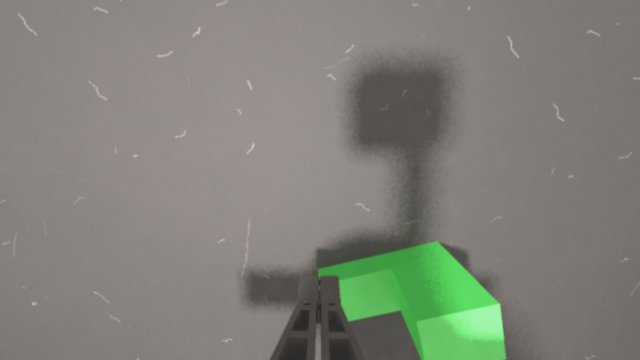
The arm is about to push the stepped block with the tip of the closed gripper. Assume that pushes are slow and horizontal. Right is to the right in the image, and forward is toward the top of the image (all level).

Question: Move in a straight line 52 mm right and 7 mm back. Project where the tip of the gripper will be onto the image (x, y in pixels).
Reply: (416, 297)

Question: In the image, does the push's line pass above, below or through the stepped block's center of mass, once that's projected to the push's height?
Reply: Above it

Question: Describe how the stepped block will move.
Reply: It slides, and turns clockwise by about 15° (seen from above).
